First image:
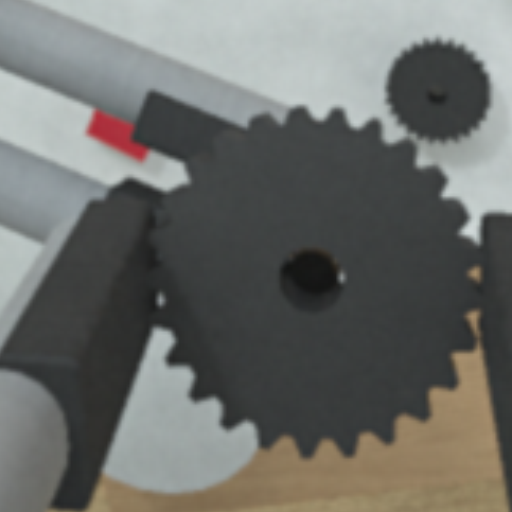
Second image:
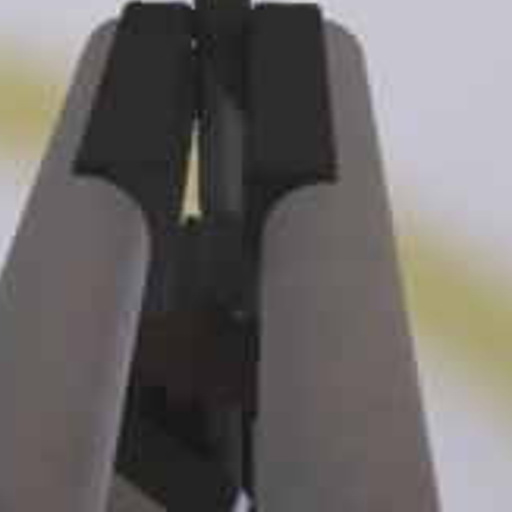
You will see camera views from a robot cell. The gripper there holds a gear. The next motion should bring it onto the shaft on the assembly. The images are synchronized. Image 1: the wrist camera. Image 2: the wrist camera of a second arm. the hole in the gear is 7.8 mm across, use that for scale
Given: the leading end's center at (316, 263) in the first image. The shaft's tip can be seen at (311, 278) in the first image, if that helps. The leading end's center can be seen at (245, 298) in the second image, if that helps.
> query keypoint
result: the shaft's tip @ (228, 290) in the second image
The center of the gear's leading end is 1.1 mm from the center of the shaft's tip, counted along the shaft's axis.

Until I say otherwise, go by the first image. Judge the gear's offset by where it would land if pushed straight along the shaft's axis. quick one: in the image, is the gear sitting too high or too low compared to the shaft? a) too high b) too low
a

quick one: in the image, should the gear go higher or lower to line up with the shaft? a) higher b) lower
b

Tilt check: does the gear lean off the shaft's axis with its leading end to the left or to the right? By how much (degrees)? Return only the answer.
0°

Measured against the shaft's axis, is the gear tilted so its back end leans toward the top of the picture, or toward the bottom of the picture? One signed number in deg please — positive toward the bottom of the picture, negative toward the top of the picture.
0
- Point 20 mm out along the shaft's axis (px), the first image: (301, 311)
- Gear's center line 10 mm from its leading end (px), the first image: (311, 277)
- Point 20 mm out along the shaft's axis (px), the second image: (231, 421)
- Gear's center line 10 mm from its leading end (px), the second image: (246, 365)
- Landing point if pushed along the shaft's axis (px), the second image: (245, 291)
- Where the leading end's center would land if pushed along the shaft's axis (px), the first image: (316, 261)

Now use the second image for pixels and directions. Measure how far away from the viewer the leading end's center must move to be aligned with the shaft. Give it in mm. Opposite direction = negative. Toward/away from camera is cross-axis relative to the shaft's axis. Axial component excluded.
+0.3
